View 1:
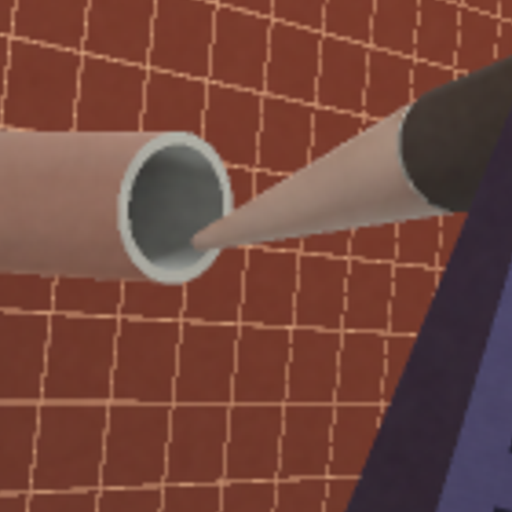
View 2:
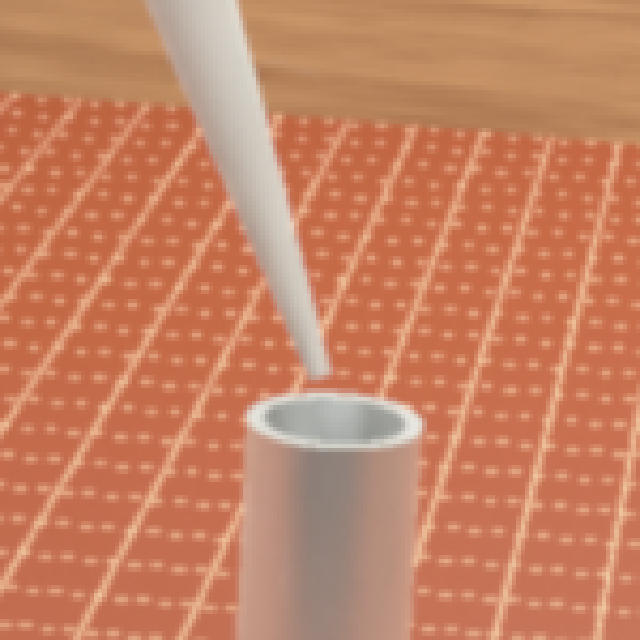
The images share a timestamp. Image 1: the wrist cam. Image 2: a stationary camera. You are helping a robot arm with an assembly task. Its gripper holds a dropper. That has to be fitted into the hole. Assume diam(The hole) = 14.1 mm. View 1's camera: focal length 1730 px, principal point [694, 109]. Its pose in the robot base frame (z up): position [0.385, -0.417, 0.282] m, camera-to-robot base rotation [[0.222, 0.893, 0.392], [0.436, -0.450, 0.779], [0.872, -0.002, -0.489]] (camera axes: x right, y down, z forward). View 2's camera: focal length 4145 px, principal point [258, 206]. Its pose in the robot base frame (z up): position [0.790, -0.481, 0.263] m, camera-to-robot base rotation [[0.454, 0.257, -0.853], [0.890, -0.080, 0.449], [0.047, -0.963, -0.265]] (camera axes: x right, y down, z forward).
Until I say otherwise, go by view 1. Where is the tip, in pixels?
[201, 241]

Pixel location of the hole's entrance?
[177, 207]

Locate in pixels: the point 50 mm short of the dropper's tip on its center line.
[429, 158]

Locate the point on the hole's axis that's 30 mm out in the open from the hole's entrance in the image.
[388, 215]

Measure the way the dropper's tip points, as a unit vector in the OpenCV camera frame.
[-0.61, 0.20, 0.76]

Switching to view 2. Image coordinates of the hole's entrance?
[334, 420]

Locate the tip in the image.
[319, 376]

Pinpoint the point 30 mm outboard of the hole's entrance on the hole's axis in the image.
[351, 119]

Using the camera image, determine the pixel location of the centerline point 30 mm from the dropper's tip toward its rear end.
[218, 78]

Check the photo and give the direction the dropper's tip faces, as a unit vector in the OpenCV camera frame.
[0.32, 0.94, 0.05]

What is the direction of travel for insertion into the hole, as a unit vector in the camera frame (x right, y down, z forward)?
[-0.05, 0.96, 0.27]

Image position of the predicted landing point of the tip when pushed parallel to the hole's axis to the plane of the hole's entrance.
[316, 431]

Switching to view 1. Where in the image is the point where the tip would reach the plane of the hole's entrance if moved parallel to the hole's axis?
[165, 239]

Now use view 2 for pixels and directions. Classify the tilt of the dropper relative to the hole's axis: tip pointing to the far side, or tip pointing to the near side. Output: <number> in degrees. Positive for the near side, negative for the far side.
12

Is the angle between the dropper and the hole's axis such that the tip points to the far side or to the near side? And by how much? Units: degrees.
near side, 12°

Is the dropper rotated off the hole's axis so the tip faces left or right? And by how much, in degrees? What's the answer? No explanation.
right, 22°

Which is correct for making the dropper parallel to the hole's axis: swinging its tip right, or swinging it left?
left

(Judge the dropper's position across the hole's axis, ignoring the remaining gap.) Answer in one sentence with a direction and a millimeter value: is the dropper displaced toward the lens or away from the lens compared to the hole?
It is displaced 4 mm toward the lens.

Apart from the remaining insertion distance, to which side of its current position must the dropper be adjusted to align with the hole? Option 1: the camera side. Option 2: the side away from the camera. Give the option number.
2

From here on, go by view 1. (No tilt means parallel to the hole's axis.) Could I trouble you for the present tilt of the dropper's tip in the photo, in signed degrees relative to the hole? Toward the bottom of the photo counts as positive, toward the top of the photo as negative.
+10°
